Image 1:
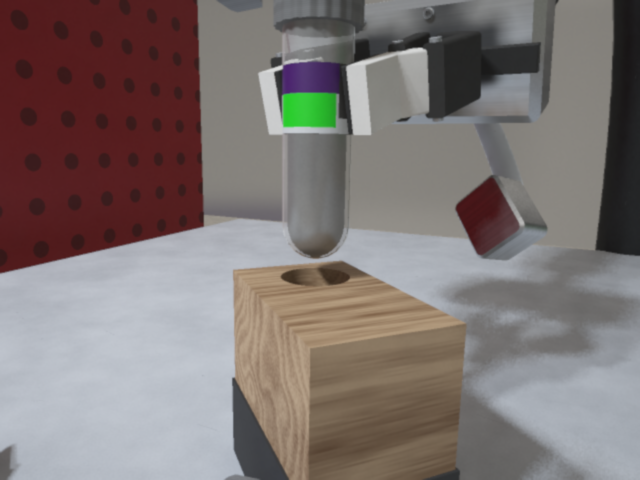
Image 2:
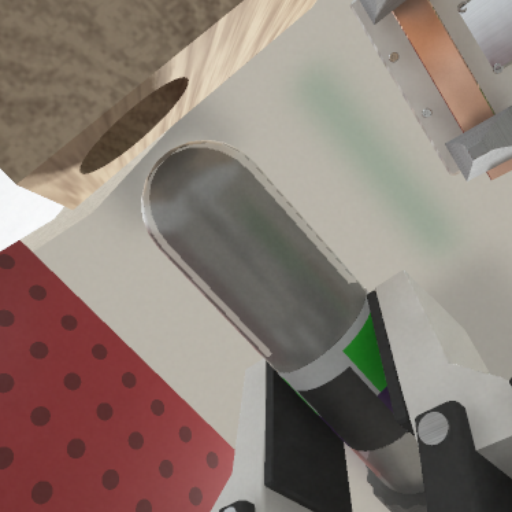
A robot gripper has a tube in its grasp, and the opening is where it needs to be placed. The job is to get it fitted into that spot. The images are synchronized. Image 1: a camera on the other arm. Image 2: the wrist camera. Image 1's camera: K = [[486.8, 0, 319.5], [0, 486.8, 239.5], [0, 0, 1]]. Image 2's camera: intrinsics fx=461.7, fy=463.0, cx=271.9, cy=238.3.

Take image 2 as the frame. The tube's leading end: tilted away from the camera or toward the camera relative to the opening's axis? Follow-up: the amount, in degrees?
0°
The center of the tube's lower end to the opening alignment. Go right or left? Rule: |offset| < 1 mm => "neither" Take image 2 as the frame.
neither
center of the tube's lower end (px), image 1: (315, 257)
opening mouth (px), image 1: (315, 276)
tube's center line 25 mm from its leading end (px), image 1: (316, 194)
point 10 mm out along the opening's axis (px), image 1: (315, 252)
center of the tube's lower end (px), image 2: (163, 157)
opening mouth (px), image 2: (136, 126)
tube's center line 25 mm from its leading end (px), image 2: (247, 248)
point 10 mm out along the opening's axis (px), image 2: (171, 165)
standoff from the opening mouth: 7.8 mm
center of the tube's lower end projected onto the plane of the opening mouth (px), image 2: (135, 127)
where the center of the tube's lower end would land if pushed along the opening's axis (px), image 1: (315, 276)
